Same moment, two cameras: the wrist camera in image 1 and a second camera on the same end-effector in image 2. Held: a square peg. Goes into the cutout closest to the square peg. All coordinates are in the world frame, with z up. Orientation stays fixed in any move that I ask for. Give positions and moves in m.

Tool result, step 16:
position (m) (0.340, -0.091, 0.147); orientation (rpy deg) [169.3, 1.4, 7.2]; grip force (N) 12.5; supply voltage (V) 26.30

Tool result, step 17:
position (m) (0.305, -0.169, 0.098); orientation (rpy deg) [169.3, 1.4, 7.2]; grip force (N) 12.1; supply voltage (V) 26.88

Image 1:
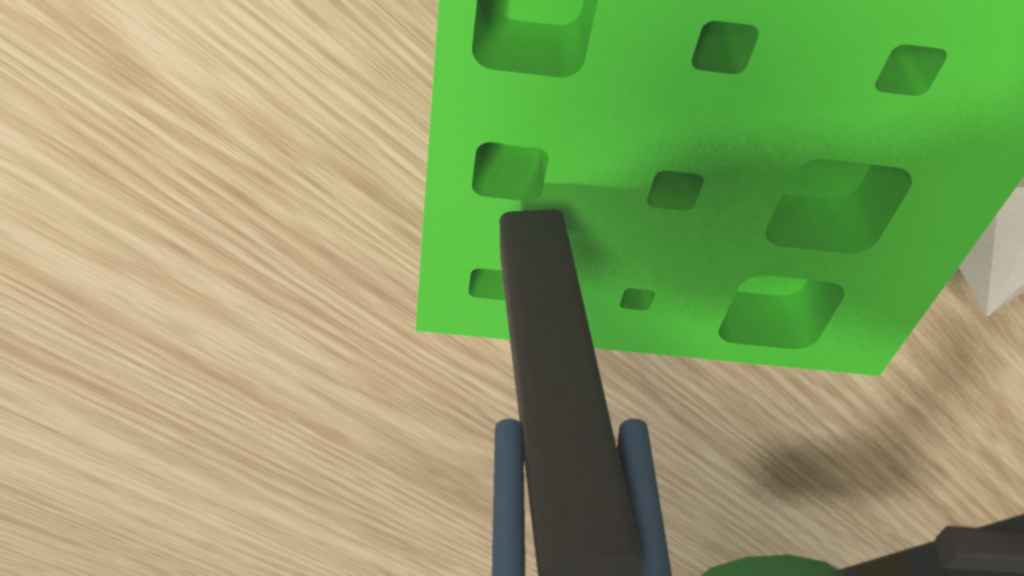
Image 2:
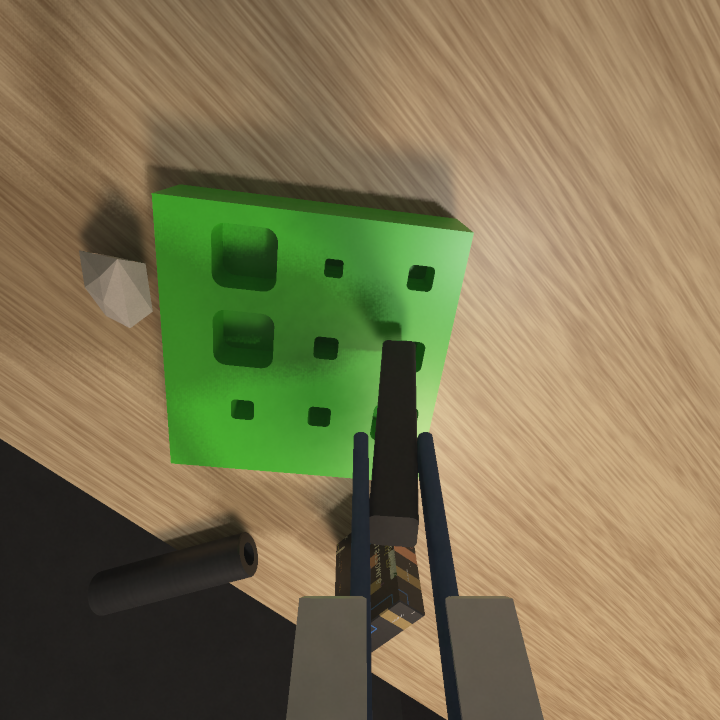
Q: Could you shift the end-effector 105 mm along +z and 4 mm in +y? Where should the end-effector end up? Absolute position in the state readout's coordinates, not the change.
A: (0.305, -0.165, 0.203)
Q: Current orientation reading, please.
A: [169.3, 1.4, 7.2]
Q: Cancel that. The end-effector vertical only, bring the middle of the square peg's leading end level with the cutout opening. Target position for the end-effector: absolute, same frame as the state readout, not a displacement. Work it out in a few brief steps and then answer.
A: Now at (0.305, -0.169, 0.098)
Move by (0.000, 0.000, -0.012)
x: 0.305 + 0.000 = 0.305
y: -0.169 + 0.000 = -0.169
z: 0.098 - 0.012 = 0.086
Answer: (0.305, -0.169, 0.086)
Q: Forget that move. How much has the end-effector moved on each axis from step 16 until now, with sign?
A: (-0.035, -0.078, -0.049)
